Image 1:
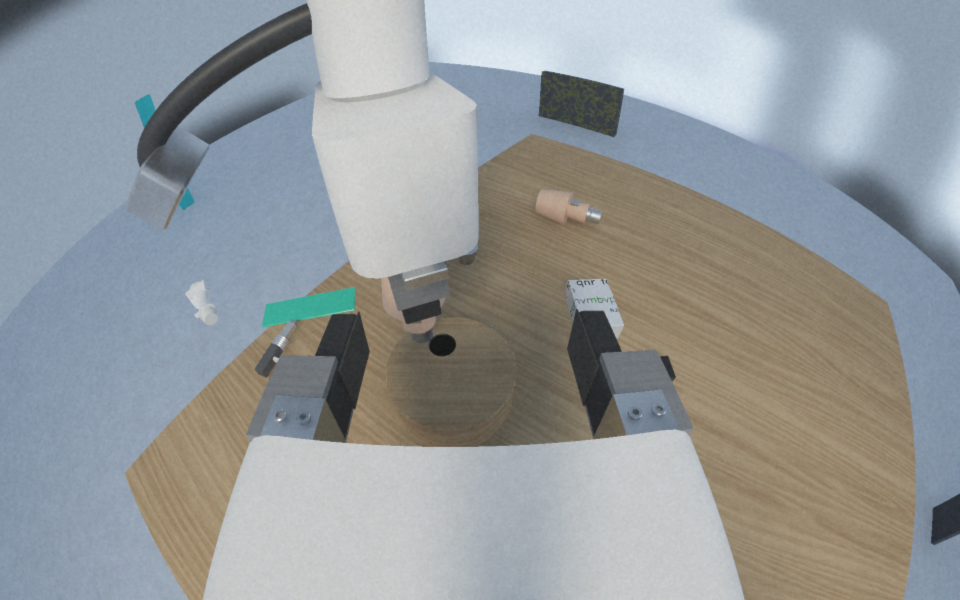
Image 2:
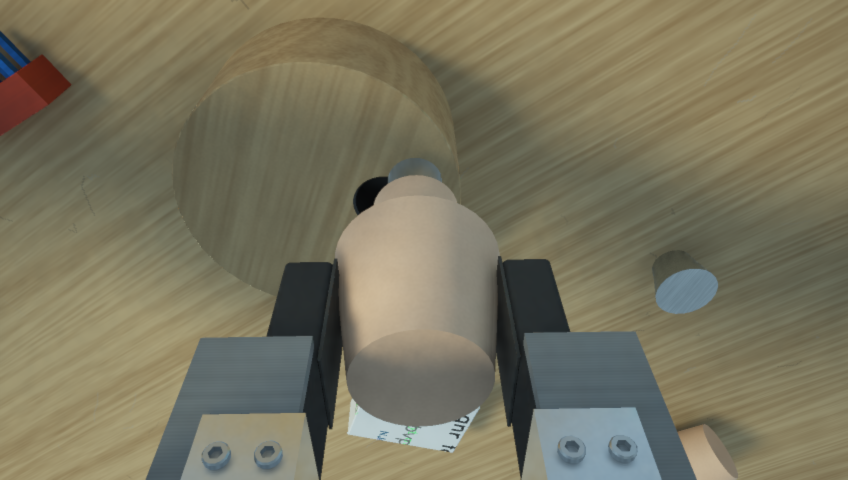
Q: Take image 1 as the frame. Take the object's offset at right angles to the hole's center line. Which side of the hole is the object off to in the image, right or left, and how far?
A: Left, 13.6 mm

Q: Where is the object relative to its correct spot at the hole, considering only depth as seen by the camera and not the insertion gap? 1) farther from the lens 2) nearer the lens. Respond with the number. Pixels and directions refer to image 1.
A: 1
